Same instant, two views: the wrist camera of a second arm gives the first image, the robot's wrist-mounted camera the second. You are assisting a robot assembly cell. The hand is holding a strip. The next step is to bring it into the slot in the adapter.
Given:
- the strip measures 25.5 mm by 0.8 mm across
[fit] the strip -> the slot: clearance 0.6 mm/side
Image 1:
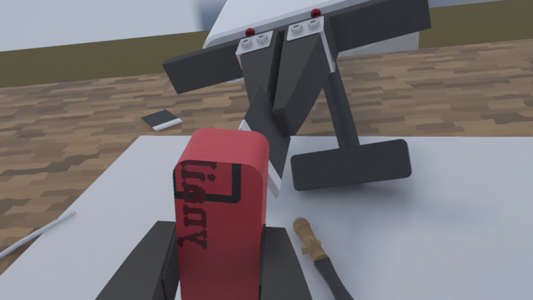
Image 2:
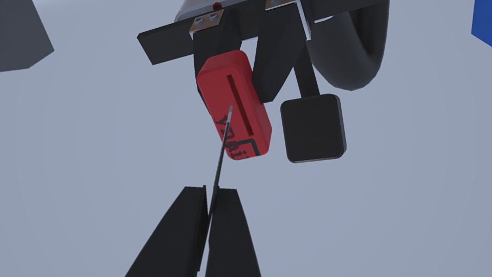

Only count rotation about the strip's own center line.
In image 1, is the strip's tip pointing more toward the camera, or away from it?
toward

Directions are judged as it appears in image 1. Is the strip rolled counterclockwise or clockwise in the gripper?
counterclockwise

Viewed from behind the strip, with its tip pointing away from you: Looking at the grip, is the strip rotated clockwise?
yes

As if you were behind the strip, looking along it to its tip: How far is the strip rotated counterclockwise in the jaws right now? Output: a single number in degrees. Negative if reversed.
-10.7
